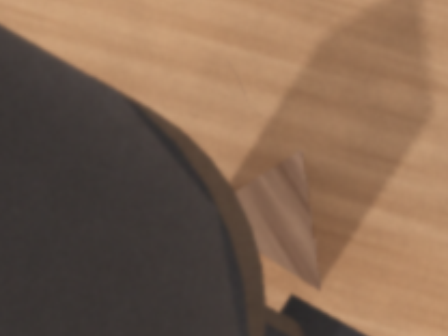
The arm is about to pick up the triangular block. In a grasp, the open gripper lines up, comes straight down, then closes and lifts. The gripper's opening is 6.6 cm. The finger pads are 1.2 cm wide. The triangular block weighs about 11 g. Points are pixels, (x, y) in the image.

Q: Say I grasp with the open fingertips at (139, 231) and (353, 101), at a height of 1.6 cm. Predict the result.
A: It's held firmly, and lifts cleanly.
